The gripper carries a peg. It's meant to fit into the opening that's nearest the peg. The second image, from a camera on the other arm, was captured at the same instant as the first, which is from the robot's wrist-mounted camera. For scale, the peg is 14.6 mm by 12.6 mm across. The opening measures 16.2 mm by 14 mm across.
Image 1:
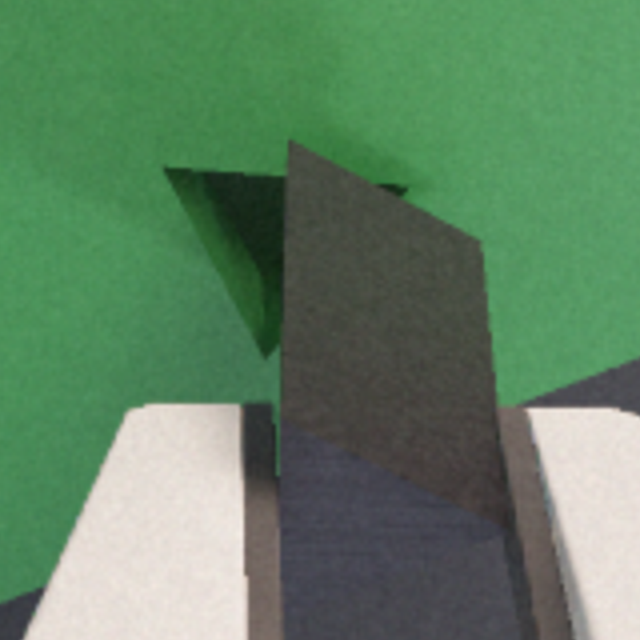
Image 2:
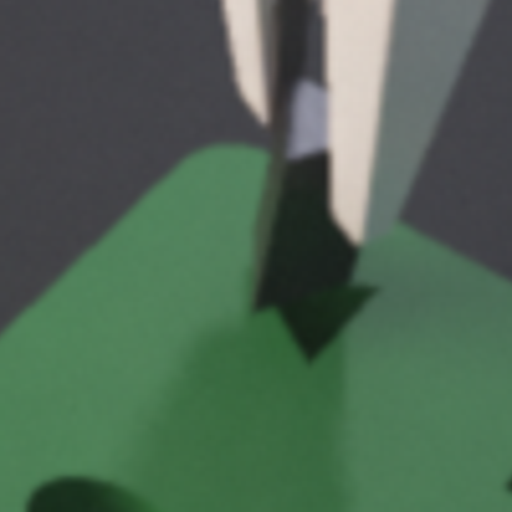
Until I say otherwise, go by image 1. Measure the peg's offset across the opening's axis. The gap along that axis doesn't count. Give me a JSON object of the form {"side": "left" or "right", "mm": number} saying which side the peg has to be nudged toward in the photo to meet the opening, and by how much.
{"side": "left", "mm": 5}
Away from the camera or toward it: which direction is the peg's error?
Toward the camera.
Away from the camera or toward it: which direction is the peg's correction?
Away from the camera.
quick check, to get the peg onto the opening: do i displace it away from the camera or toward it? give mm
away from the camera, 2 mm
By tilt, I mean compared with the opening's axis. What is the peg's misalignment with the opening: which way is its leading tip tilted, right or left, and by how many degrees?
Right, 3 degrees
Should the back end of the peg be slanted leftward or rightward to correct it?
It should be slanted rightward.
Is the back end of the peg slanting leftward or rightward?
It slants leftward.
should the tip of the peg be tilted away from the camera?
yes
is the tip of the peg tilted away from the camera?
no
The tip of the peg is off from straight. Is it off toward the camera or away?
toward
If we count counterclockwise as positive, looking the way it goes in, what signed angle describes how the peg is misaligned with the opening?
-26°
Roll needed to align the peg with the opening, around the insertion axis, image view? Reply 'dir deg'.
ccw 26
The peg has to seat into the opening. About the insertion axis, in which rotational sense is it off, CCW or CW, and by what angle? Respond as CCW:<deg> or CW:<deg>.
CW:26
